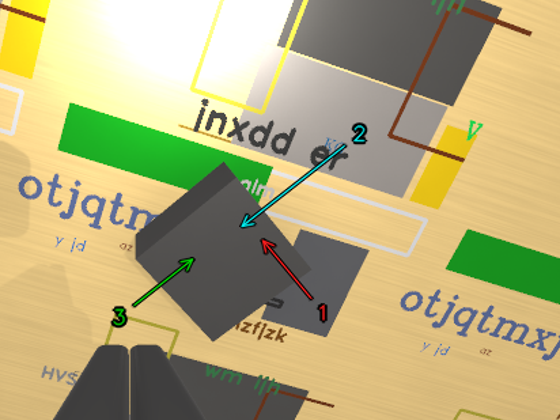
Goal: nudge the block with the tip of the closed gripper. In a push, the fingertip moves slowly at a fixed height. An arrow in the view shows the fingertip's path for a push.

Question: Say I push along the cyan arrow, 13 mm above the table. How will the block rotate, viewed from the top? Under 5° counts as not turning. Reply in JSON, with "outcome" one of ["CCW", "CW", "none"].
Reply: {"outcome": "none"}
